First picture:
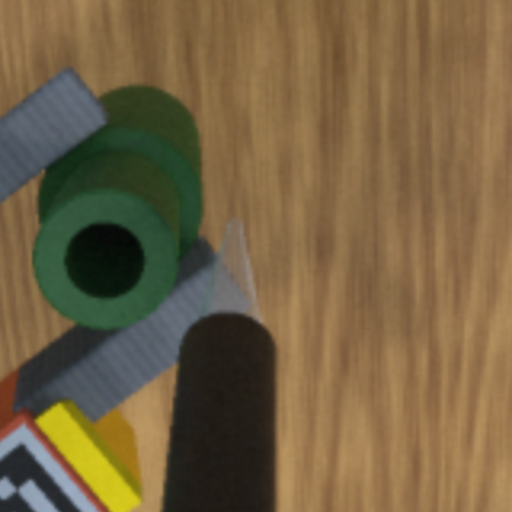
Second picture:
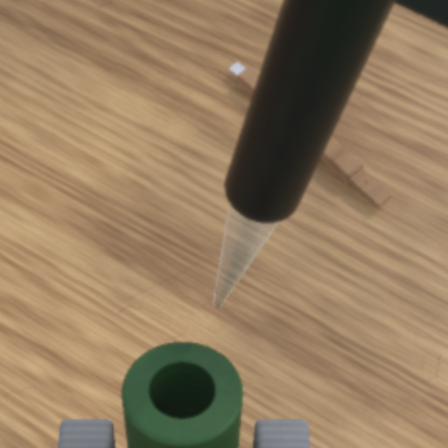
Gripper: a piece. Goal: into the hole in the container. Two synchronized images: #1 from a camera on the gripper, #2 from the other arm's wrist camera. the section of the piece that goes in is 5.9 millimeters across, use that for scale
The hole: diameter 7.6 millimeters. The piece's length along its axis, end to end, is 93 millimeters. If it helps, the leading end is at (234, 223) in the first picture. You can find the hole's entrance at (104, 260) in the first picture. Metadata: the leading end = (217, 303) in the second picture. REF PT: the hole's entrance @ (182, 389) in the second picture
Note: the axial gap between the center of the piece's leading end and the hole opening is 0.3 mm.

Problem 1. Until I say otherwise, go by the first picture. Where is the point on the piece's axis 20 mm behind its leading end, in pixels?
(229, 326)
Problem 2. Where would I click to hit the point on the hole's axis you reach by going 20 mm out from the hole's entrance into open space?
(89, 317)
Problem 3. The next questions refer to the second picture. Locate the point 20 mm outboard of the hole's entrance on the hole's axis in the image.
(180, 279)
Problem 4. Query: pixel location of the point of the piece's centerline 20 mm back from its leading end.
(252, 214)
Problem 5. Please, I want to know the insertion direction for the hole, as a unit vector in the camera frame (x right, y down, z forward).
[0.01, 0.58, 0.82]
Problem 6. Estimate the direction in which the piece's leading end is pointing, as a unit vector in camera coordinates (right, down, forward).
[-0.15, 0.42, 0.90]
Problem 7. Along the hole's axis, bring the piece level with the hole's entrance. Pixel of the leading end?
(217, 305)
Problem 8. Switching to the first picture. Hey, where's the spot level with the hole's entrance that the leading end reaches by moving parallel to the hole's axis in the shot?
(234, 223)
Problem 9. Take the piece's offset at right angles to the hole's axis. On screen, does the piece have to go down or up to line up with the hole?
Down
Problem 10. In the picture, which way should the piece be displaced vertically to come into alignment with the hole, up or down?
Down
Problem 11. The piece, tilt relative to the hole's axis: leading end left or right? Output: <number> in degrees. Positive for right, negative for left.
+3
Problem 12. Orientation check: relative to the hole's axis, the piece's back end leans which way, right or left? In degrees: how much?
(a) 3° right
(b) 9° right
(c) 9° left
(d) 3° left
d
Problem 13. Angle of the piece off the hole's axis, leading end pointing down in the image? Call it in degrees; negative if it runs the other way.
-13
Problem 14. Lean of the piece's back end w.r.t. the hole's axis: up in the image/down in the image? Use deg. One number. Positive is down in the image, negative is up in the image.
+13
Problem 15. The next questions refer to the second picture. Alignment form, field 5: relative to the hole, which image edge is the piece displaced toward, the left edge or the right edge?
Right edge
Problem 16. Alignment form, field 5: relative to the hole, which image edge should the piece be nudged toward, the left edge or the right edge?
Left edge
